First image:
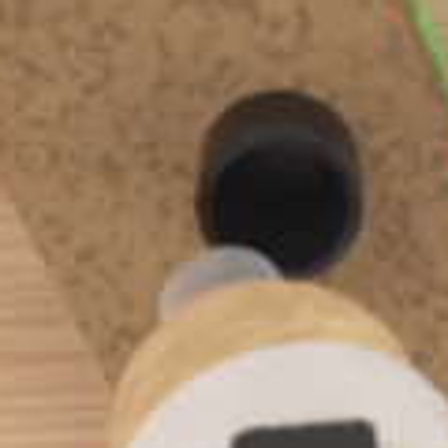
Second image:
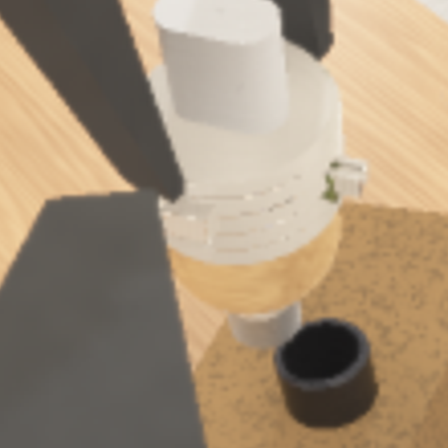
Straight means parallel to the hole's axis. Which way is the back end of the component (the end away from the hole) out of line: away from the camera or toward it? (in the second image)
Toward it

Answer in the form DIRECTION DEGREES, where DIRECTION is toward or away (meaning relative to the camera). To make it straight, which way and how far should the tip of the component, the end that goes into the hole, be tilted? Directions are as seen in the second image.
toward 11

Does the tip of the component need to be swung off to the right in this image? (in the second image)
Yes.

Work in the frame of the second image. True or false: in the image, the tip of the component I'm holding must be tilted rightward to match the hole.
True

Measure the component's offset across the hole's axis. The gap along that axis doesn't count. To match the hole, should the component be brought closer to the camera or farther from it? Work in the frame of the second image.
Closer

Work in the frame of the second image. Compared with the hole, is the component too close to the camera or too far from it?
Too far

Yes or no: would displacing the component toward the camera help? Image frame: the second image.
Yes

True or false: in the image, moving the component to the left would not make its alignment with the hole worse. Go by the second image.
False

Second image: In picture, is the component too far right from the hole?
No

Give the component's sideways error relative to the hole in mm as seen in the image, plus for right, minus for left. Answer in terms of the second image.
-8.4 mm
